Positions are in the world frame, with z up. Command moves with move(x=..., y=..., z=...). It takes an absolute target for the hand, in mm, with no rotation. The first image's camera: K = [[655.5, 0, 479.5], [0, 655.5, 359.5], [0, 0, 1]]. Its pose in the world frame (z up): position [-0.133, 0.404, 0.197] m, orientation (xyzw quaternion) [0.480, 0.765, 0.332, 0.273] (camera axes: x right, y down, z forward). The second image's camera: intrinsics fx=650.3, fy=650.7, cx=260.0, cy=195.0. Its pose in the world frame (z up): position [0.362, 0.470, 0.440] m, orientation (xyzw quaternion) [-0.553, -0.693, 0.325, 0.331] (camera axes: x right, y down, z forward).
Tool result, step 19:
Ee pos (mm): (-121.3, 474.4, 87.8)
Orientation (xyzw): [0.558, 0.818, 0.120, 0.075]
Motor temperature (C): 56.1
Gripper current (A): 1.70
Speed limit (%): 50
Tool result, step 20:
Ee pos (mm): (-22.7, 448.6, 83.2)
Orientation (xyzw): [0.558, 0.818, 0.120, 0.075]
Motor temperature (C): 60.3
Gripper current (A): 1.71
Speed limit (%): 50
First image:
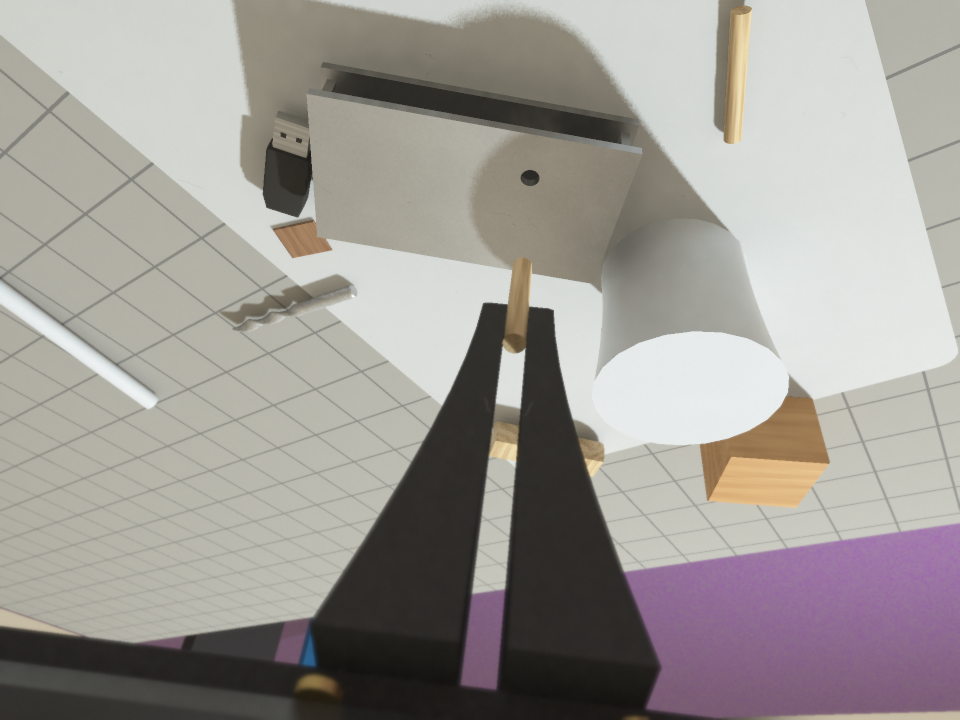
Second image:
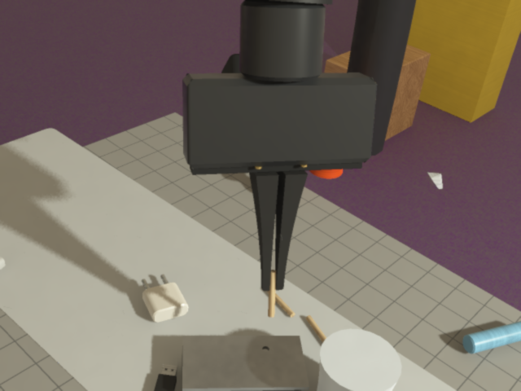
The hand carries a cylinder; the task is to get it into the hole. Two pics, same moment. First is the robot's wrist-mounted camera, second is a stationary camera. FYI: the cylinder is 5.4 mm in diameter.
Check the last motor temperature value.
60.3 C
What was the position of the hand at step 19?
(-121.3, 474.4, 87.8)
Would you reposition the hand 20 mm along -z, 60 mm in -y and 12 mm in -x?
move(x=-34.7, y=388.6, z=63.2)
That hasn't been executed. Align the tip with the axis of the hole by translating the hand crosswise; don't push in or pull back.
move(x=-23.4, y=448.3, z=83.2)
